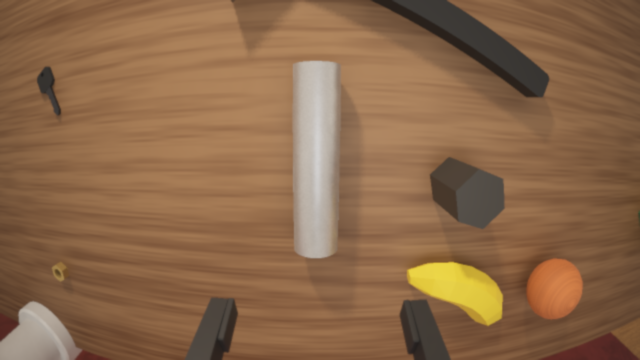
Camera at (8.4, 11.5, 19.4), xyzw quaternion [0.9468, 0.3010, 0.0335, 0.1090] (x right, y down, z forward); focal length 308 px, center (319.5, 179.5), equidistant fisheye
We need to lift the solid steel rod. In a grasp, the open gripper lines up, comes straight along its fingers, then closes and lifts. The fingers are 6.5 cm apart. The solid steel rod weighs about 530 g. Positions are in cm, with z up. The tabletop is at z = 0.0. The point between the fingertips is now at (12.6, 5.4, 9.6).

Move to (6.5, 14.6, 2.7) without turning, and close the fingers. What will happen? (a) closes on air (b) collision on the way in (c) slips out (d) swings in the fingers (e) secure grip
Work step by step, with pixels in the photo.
Open fingertips: (265, 43) and (385, 45)
Their height above the table: 2.7 cm
Way in: clear.
Between the pads: nothing. They close 0.5 cm to the side of it.
Answer: a

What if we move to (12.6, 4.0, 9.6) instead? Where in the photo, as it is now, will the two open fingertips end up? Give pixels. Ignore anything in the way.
(222, 324) and (379, 328)

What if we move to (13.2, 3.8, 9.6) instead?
(233, 335) and (387, 338)
